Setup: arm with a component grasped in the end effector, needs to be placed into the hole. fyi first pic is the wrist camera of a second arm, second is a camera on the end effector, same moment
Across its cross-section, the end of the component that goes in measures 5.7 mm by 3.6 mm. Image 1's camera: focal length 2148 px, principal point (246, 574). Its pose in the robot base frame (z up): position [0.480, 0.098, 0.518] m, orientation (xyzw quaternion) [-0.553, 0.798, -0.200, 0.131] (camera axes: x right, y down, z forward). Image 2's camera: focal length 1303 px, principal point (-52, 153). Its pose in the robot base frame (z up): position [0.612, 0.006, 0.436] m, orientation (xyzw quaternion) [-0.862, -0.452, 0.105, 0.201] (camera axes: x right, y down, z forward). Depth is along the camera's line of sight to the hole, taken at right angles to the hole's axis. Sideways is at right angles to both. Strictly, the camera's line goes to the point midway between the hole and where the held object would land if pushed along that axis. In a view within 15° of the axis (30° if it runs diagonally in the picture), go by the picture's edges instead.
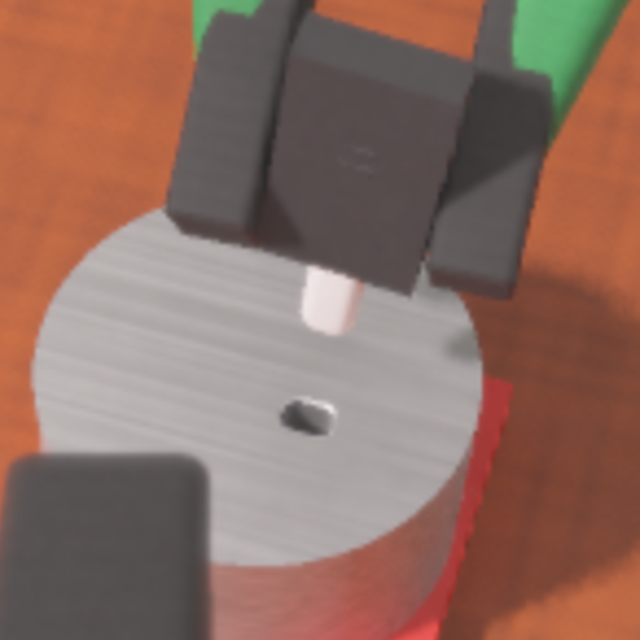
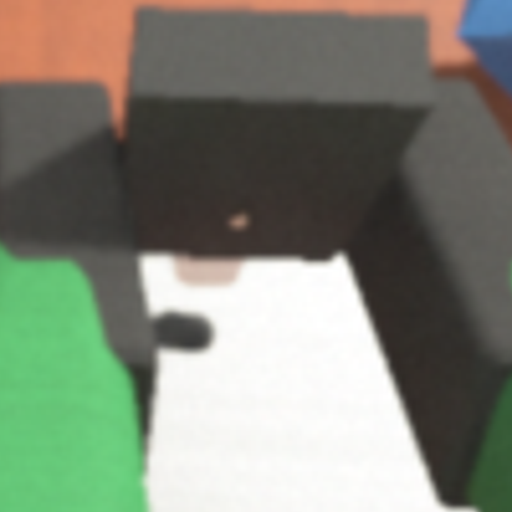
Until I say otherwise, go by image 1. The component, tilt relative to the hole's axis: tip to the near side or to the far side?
near side

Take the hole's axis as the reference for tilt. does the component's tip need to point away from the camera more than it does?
yes

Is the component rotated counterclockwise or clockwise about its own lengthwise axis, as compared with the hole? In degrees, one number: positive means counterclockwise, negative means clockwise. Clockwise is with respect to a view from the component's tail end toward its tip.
-0.5

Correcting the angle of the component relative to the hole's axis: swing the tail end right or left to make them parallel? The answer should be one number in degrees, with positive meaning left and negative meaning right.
+4.7

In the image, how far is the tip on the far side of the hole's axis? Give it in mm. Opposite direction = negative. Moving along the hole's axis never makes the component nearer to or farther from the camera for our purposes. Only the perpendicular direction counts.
+0.7

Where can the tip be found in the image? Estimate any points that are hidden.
(327, 321)

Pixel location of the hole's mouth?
(308, 416)

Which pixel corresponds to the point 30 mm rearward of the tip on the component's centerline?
(370, 120)

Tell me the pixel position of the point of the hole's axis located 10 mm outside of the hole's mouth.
(311, 366)

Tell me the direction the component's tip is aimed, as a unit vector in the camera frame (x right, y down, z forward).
[-0.10, 0.50, 0.86]

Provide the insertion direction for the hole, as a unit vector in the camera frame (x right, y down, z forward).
[-0.01, 0.46, 0.89]

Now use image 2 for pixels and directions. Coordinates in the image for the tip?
(204, 272)

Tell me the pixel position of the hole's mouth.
(182, 331)

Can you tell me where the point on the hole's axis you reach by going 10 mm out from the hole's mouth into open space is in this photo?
(201, 294)

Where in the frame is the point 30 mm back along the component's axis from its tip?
(259, 116)

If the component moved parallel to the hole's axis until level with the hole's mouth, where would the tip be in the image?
(171, 340)

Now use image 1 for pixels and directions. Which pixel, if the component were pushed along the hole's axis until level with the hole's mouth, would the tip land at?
(320, 412)
